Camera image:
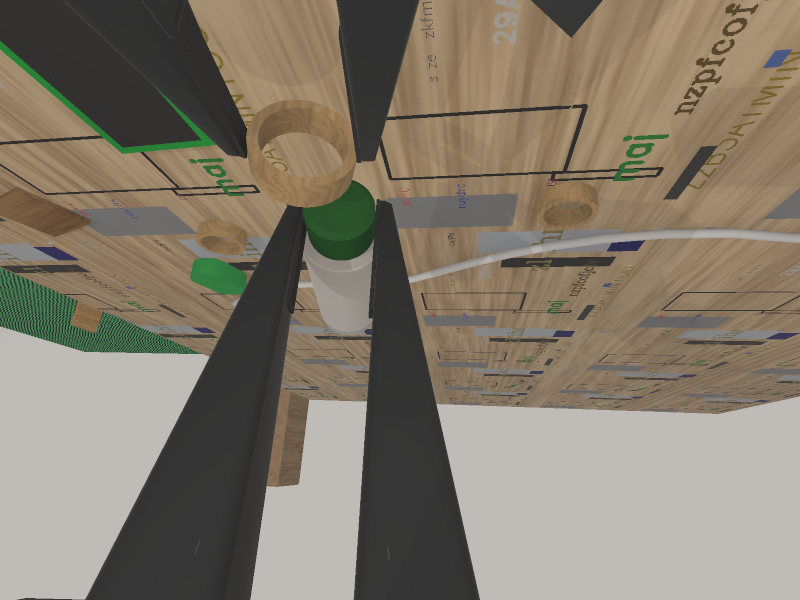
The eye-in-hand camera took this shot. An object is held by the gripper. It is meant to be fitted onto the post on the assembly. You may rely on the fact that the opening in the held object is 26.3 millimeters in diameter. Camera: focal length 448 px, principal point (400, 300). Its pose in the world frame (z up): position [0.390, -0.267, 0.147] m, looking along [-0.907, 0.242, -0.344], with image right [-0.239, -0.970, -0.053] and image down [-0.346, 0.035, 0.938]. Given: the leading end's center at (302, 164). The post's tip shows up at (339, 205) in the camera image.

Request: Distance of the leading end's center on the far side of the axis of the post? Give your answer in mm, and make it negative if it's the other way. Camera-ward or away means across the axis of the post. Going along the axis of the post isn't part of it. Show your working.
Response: Leading end at (302, 164), post at (339, 205)
Gap along the axis ≈ 11.3 mm
Pushed straight on, it lands at (306, 185)
Its miss has a component of 24.0 px away from the camera
Scale that way ≈ 2.55 px/mm
Offset = 24.0 / 2.55 = 9.4 mm
So: 9.4

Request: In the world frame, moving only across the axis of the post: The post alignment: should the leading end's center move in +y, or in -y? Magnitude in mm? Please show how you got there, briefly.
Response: Move right ≈ 9.7 mm, along [-0.30, -0.92, -0.24]
Move away from the camera ≈ -9.4 mm, along [0.08, 0.23, -0.97]
y: 9.7 × -0.92 + -9.4 × 0.23 = -11.1 mm
So: 11.1 mm -y

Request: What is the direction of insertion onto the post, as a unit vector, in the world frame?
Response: [-0.95, 0.31, 0.00]

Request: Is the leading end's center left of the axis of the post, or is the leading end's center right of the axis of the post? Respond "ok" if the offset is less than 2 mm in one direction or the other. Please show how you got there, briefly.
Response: Leading end at (302, 164), post at (339, 205)
Gap along the axis ≈ 11.3 mm
Pushed straight on, it lands at (306, 185)
Its miss has a component of 28.7 px left
Scale that way ≈ 2.97 px/mm
Offset = 28.7 / 2.97 = 9.7 mm
So: Left

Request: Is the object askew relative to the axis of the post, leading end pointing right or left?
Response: Left

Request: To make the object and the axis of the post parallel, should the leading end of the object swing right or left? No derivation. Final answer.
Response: Right

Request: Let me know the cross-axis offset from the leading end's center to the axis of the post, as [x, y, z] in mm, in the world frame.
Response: [-3.6, -11.1, 6.8]

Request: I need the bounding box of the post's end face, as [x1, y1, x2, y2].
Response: [307, 179, 369, 232]

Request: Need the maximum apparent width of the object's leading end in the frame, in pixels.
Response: 105

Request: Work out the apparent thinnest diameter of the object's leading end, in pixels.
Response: 81

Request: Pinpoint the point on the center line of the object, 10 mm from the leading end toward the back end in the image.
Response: (303, 142)

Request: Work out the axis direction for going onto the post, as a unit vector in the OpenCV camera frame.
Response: [-0.07, 0.34, 0.94]

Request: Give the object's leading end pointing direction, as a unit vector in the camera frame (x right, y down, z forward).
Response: [-0.24, 0.39, 0.89]

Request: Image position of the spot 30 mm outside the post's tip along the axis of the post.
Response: (333, 147)

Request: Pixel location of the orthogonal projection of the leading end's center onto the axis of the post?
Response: (337, 186)

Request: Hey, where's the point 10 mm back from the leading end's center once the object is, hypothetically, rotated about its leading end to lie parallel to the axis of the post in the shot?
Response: (298, 143)
